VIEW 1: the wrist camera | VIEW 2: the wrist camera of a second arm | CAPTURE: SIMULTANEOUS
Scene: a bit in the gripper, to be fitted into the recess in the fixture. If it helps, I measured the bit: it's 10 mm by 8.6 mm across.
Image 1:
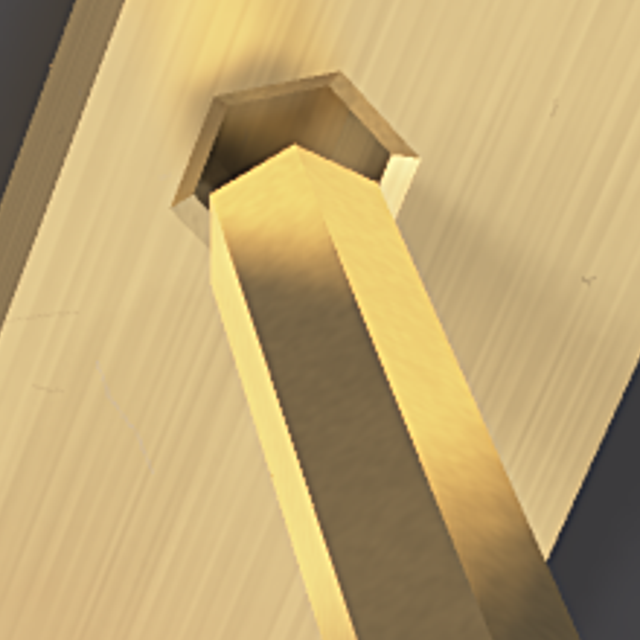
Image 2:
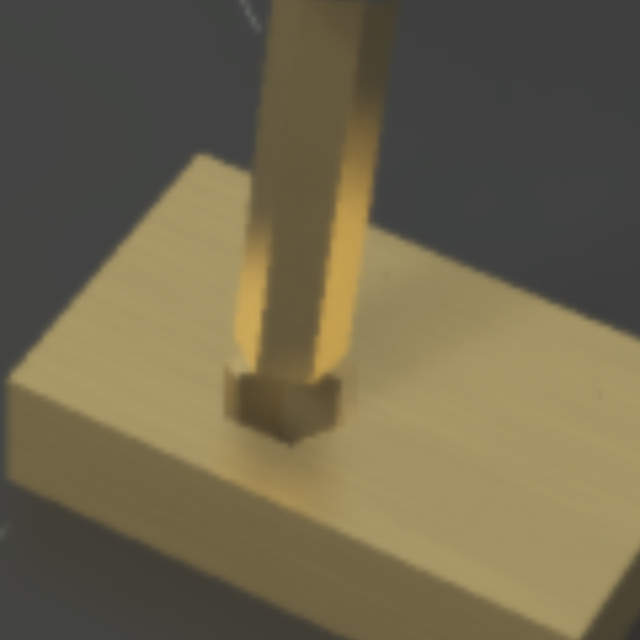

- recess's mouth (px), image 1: (295, 183)
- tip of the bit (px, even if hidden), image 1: (292, 227)
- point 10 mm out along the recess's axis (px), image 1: (319, 265)
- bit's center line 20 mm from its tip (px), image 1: (364, 420)
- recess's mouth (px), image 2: (290, 390)
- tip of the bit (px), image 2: (289, 350)
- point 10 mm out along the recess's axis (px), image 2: (297, 311)
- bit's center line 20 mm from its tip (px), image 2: (312, 177)
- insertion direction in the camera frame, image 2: [-0.02, 0.65, 0.76]
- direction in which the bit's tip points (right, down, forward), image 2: [-0.05, 0.68, 0.73]
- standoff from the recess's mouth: 6.1 mm
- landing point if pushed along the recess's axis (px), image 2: (285, 398)
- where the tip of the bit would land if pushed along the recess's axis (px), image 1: (277, 179)
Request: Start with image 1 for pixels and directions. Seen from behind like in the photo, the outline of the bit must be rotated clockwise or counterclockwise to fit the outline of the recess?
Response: clockwise
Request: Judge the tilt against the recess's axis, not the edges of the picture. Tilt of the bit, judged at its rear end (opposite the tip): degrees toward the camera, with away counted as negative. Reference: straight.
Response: -2°
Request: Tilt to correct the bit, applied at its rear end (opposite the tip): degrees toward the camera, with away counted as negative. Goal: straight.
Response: 2°
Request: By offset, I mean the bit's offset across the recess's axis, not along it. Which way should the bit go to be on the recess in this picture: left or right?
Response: right
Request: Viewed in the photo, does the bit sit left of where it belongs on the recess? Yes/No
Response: Yes
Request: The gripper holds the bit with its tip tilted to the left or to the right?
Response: The tip is tilted to the left.
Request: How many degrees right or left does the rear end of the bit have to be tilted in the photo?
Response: 2° left.
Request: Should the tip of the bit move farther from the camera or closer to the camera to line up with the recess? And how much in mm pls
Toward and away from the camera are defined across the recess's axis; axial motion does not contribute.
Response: 0.6 mm farther
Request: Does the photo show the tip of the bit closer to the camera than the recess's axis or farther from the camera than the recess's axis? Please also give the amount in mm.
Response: 0.6 mm closer
